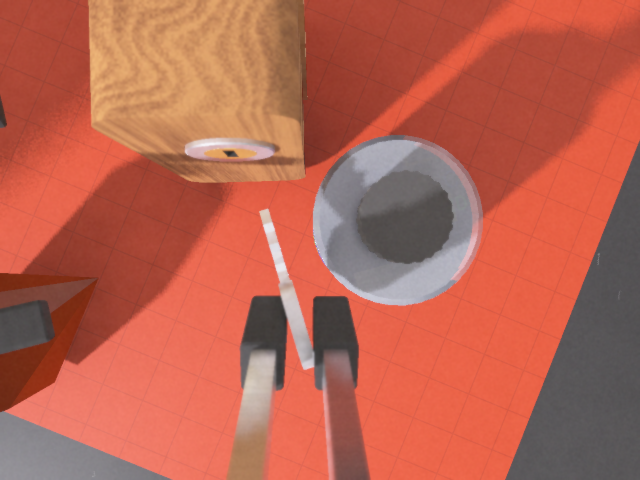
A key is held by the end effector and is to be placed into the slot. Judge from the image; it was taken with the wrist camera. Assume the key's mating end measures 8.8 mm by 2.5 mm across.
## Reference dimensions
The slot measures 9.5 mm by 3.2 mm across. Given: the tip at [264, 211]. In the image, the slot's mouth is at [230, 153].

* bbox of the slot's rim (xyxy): [221, 150, 239, 157]
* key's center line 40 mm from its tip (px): [307, 354]
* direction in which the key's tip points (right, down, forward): [-0.30, -0.92, 0.26]
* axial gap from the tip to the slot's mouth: 16.9 mm
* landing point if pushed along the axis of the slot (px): [262, 150]
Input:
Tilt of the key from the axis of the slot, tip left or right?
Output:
left
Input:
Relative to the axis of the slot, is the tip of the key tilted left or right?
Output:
left
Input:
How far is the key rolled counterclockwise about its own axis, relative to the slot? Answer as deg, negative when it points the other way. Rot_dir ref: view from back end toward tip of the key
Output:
-1
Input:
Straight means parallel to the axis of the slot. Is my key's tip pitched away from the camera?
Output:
Yes.
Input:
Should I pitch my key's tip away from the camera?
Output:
No.
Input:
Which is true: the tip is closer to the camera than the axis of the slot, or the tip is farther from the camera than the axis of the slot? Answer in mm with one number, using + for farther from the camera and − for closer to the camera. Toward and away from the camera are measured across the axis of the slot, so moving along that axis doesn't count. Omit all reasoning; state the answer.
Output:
-4.8
